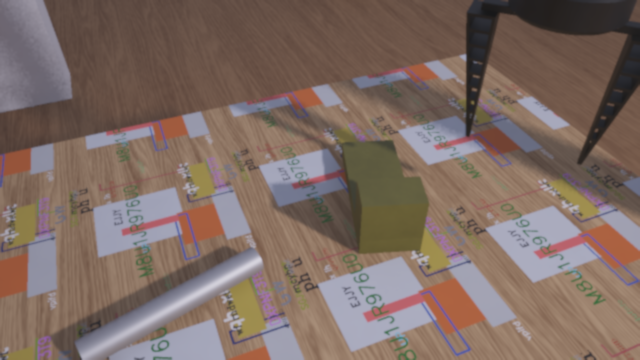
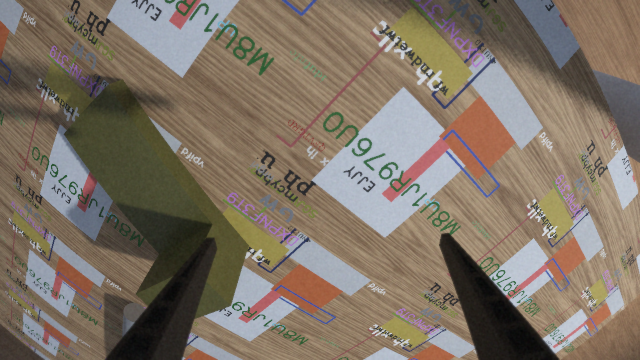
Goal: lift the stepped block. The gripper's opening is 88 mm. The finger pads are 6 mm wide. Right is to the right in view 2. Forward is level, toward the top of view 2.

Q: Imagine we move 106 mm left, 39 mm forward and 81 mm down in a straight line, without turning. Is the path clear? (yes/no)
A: no
